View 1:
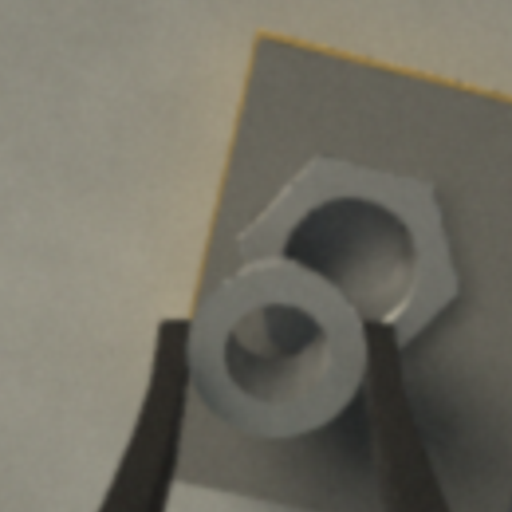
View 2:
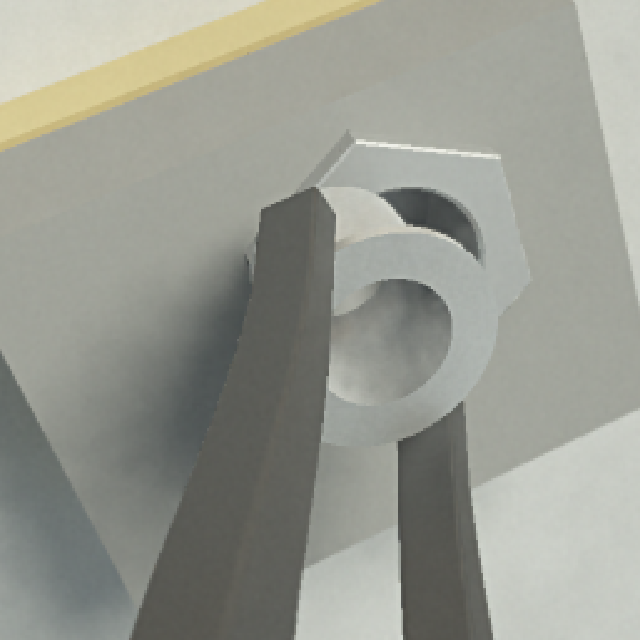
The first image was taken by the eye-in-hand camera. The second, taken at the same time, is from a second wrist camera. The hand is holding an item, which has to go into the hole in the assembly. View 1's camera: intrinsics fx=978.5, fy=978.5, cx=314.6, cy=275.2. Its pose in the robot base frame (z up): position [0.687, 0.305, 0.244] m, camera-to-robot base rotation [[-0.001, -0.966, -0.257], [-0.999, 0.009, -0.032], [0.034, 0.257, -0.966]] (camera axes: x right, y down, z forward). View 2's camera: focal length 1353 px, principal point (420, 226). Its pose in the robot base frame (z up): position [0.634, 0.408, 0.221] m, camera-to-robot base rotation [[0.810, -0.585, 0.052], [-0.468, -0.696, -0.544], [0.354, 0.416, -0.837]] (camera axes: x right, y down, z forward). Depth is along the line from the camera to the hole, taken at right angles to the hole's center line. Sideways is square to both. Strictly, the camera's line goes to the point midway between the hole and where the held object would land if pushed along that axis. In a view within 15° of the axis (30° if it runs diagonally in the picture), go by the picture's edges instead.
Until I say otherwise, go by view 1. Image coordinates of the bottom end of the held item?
(275, 314)

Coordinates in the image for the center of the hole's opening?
(350, 266)

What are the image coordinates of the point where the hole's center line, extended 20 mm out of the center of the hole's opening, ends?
(357, 293)

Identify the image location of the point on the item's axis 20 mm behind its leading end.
(276, 348)

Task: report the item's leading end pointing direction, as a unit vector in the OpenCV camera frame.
[-0.05, -0.26, 0.96]

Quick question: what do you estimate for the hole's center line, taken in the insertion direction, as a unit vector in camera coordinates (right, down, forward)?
[-0.03, -0.26, 0.97]

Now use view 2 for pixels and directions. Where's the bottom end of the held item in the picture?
(330, 261)

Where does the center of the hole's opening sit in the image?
(398, 273)

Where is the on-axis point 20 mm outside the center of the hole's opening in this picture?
(446, 336)

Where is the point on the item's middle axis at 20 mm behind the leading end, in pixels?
(377, 331)

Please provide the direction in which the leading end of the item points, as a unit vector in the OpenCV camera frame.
[-0.36, -0.43, 0.83]

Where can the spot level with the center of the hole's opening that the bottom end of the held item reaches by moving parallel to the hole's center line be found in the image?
(309, 231)

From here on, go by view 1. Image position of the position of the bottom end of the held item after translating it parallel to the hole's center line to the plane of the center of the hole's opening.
(276, 300)

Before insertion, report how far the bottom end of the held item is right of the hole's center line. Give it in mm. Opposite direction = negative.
-16.0

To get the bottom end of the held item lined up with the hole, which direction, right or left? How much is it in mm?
right, 16.0 mm

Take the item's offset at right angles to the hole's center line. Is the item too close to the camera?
No.

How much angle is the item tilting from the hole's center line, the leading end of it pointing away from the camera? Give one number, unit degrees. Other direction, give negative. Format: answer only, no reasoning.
0
